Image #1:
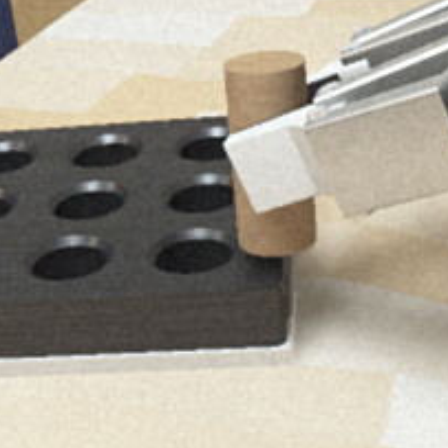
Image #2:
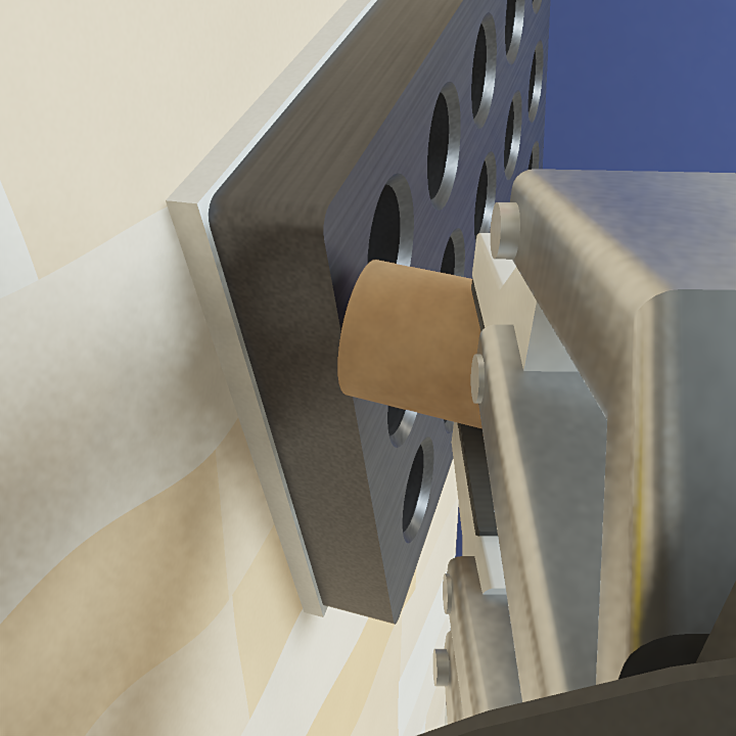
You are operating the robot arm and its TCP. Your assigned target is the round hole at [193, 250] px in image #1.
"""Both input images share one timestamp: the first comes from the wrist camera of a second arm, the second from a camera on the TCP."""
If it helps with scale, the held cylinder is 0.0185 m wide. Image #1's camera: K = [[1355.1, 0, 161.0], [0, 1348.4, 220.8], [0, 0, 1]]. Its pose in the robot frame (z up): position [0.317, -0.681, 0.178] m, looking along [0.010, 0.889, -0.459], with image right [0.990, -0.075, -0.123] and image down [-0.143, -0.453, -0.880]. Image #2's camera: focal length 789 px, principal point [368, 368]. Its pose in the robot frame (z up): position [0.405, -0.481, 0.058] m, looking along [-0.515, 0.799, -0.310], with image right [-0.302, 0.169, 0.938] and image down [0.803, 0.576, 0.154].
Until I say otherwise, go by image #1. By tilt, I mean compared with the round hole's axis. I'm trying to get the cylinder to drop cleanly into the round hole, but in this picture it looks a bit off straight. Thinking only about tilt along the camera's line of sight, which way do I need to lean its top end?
Toward the camera
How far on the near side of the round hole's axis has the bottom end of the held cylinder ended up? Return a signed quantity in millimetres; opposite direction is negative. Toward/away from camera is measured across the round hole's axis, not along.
4.4
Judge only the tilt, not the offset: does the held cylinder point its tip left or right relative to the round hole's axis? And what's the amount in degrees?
1 degree left
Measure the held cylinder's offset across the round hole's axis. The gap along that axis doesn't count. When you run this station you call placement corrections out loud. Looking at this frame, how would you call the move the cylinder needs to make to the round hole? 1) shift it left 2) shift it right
1
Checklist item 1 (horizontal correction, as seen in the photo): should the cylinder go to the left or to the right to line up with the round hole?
Left
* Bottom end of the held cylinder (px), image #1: [278, 239]
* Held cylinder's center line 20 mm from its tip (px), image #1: [271, 161]
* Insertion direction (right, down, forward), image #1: [0.12, 0.88, 0.46]
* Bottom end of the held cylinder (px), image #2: [362, 328]
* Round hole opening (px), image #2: [392, 247]
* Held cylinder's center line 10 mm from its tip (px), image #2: [434, 344]
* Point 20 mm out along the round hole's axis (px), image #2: [521, 262]
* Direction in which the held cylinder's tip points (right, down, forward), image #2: [-0.94, -0.22, 0.25]
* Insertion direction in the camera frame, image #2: [-0.94, -0.15, 0.31]
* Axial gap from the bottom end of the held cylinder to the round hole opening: 2.8 mm
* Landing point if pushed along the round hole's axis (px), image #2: [343, 325]
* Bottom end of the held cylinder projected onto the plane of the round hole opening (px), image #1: [278, 250]
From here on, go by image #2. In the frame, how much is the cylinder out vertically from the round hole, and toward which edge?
11.9 mm, toward the bottom edge
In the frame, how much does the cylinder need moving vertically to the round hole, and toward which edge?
11.9 mm, toward the top edge
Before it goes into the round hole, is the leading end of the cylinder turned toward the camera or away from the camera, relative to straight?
toward
